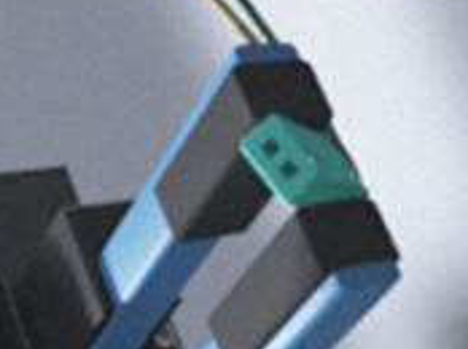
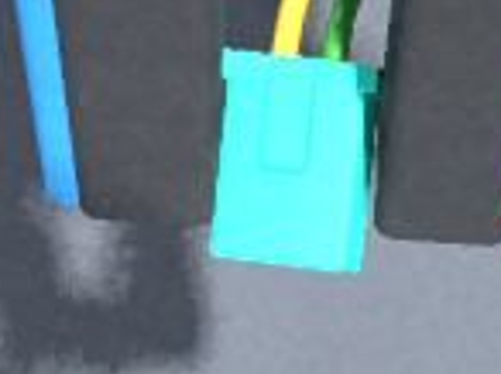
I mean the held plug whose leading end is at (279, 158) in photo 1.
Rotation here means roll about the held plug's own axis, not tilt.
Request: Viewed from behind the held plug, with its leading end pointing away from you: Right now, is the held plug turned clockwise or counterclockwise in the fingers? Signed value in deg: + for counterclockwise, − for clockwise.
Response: -13
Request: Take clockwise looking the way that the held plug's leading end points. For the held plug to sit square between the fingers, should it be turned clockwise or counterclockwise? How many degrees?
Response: counterclockwise, 13°
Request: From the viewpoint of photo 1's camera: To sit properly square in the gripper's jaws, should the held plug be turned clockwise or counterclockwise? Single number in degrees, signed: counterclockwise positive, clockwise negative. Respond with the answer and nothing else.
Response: -13
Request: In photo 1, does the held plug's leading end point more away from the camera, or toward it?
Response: toward
